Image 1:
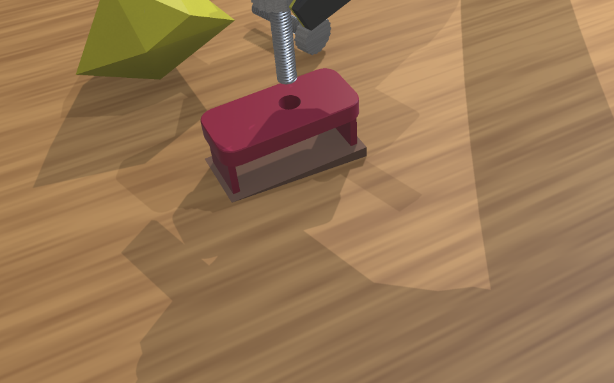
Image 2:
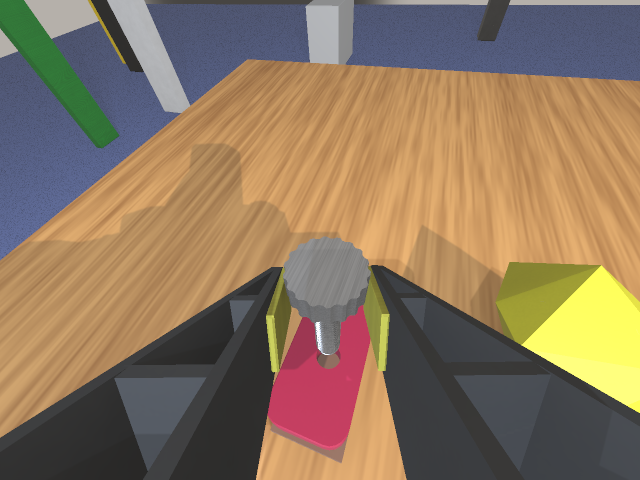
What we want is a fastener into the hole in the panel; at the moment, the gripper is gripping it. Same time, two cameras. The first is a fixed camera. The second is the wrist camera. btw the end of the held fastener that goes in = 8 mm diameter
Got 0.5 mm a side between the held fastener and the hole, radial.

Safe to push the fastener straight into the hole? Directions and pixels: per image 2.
Yes. It's lined up and straight, so slide it straight in.
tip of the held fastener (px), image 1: x=287, y=78
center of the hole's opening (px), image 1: x=289, y=102
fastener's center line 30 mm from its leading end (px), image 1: x=279, y=11
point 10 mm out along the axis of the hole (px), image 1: x=287, y=82
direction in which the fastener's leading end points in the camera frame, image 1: [0.07, 0.69, 0.72]
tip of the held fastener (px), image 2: x=328, y=343
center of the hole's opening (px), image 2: x=328, y=356
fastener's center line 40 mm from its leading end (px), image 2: x=326, y=275
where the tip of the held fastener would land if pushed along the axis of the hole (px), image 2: x=328, y=356
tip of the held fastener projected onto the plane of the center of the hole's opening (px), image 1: x=289, y=102
